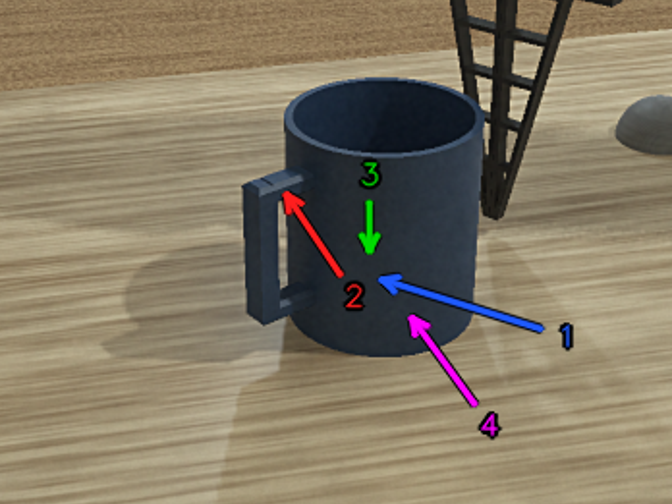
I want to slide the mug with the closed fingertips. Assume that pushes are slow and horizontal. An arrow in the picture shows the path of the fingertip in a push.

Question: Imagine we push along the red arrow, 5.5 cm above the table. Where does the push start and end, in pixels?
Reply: From (340, 274) to (286, 194)

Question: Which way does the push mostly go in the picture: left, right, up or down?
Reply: up

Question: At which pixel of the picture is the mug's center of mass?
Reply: (371, 231)

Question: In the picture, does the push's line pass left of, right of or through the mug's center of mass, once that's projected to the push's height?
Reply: Left of it

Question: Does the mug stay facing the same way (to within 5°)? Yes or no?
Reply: No
